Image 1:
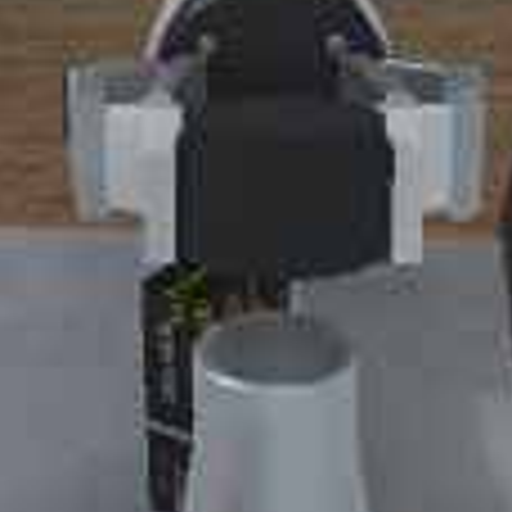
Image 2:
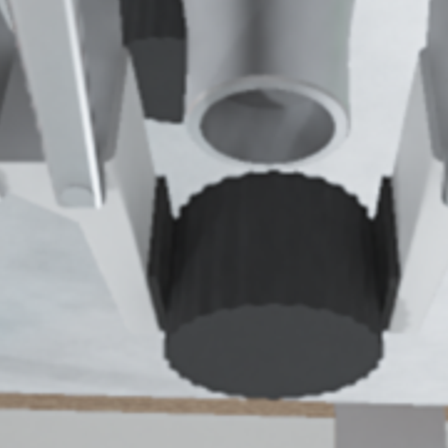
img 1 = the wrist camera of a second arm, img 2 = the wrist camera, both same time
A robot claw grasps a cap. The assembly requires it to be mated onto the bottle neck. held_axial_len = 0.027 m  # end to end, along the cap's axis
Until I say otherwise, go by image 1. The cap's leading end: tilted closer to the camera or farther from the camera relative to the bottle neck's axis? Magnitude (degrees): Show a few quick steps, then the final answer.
If it were straight, the cap would be seen about 65° from end-on
It's seen about 74° from end-on
Its rear end leans 74 - 65 = 9° farther from the camera, so its leading end points closer to the camera
=> Closer, 9°

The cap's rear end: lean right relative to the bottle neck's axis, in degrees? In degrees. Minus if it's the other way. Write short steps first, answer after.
Leading end at (283, 251)
20 mm back along its center line: (284, 151)
If it were straight, that would be at (283, 155)
The difference has a component of 0.5 px right
At about 5.19 px/mm, that's 0.5 / 5.19 = 0.1 mm
Its rear end leans asin(0.1 / 20) = 0° that way
=> 0

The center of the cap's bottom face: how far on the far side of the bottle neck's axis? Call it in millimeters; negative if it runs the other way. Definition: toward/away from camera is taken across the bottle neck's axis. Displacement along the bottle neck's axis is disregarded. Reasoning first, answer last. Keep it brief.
Image 1: leading end at (283, 251), bottle neck at (275, 347)
Image 2: leading end at (273, 233), bottle neck at (267, 129)
Let g be the gap along the axis, d the offset away from image 1's camera, and s the offset to the right in image 1
s ≈ 1.5 mm
In image 1 it looks 18.8 mm out along the axis: 0.88 g + 0.47 d = 18.8
In image 2 it looks 20.0 mm out along the axis: 0.84 g - 0.55 d + 0.01 s = 20.0
Solving: g = 22.5 mm, d = -2.0 mm
=> -2.0
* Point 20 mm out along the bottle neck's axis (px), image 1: (275, 258)
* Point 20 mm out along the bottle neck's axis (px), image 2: (266, 216)
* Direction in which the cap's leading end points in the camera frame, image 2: [0.00, -0.85, 0.52]
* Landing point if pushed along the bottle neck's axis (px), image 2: (274, 135)
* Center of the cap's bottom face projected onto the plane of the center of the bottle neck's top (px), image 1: (282, 352)
